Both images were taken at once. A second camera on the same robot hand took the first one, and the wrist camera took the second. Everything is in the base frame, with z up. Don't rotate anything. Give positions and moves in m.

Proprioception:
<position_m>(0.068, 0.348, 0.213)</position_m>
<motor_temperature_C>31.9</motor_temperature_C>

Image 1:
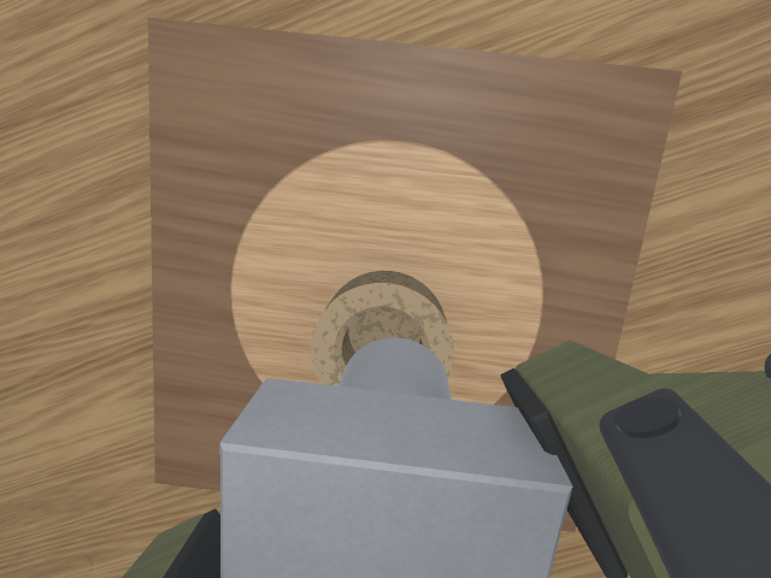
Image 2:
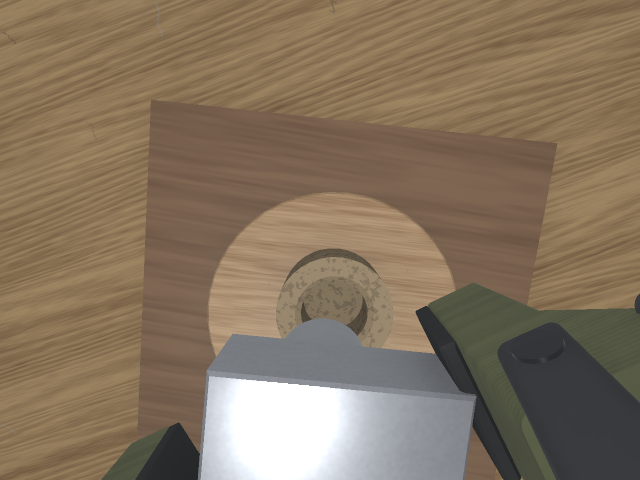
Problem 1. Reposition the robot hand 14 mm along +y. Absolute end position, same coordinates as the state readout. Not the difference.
(0.068, 0.362, 0.213)
